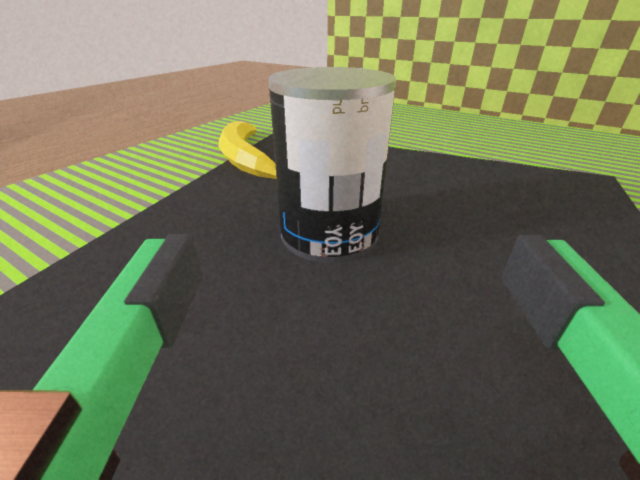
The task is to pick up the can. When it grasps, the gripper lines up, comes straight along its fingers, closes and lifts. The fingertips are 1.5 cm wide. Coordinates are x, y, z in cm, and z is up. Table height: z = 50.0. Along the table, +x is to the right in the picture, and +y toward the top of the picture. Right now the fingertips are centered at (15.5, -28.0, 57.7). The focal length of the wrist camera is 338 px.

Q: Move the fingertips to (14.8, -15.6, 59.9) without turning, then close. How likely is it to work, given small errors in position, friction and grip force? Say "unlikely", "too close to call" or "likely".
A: likely

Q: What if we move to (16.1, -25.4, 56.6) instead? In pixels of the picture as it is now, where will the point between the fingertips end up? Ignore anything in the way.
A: (359, 240)

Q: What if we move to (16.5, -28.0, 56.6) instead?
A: (378, 282)

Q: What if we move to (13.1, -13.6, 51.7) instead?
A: (303, 204)

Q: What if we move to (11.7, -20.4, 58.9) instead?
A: (263, 143)

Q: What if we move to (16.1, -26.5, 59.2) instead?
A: (368, 195)

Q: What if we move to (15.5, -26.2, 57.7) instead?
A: (348, 226)

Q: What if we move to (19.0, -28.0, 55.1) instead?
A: (441, 312)

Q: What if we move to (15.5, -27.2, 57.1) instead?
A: (350, 256)
